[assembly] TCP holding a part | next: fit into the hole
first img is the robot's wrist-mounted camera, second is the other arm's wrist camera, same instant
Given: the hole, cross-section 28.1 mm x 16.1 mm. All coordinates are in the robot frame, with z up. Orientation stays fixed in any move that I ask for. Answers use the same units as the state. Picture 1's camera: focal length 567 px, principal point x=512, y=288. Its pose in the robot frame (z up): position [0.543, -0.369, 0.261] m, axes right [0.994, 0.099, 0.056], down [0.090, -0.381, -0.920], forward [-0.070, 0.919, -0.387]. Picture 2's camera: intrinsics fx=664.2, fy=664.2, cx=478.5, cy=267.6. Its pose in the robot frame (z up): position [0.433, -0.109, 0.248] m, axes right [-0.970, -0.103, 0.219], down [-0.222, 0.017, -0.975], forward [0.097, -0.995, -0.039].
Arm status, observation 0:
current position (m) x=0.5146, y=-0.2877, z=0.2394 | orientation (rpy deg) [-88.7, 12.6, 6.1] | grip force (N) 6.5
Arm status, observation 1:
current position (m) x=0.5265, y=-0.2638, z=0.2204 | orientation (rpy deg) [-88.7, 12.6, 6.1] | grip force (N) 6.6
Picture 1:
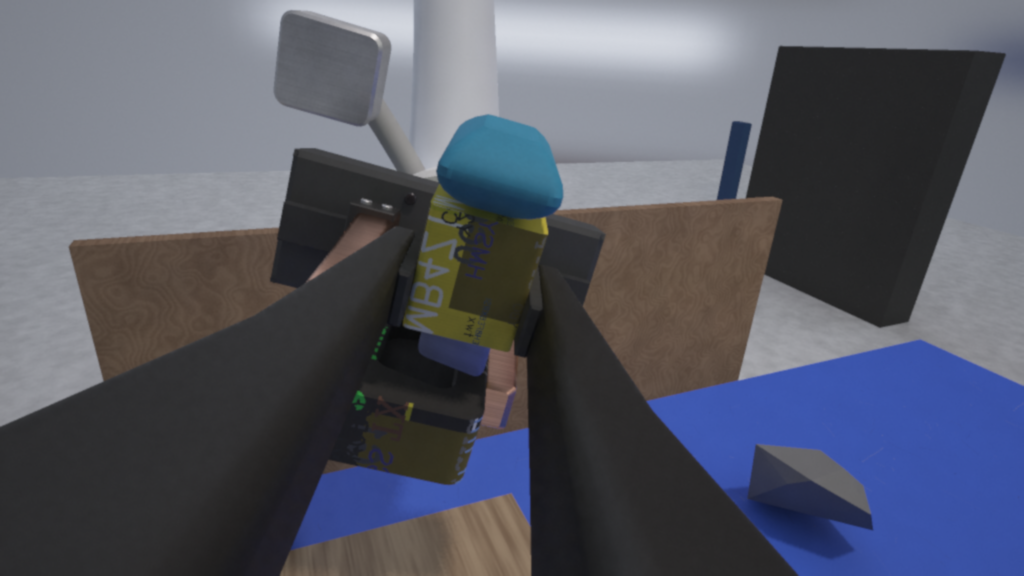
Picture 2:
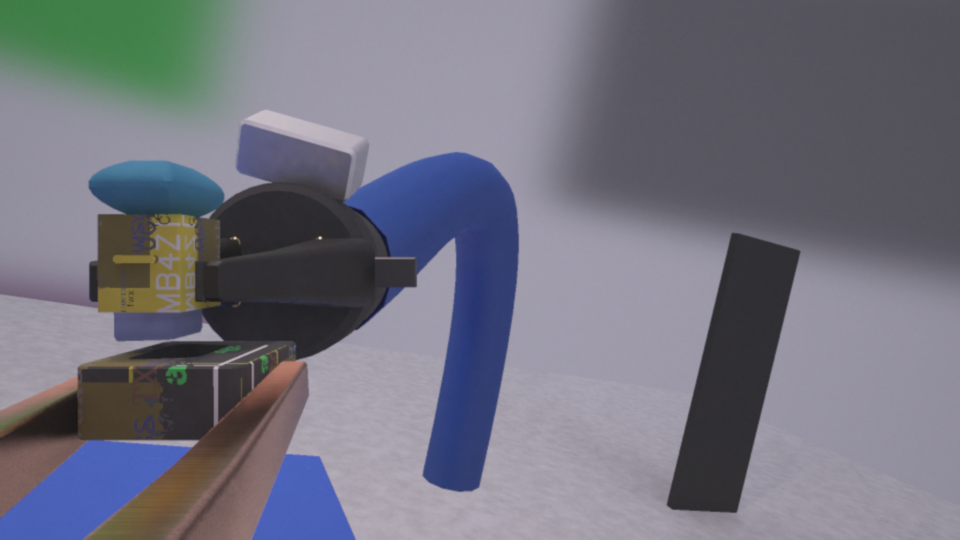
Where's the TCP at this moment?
x=0.5265, y=-0.2638, z=0.2204
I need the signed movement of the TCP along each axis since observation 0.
x=0.0119, y=0.0239, z=-0.0190
